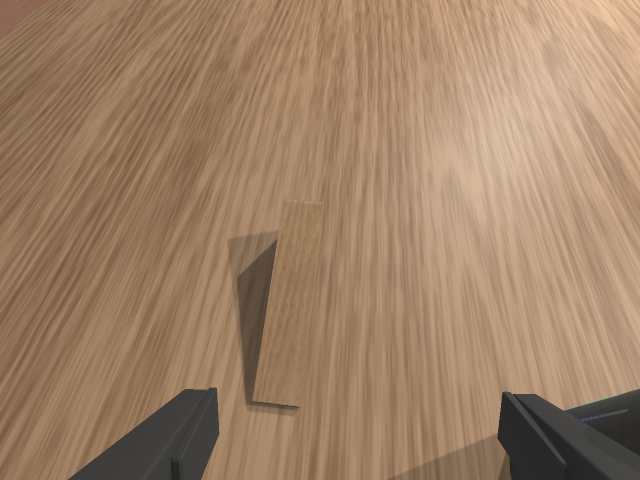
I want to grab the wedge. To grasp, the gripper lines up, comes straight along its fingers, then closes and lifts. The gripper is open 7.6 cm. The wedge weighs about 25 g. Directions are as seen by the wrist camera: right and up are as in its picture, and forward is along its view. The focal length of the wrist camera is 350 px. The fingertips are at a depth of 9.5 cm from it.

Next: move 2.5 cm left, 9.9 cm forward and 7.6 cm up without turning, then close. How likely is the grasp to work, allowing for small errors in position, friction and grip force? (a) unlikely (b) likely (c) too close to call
a

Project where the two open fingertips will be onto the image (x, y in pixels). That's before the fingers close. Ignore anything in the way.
(224, 186) and (361, 187)

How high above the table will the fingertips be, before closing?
4.5 cm
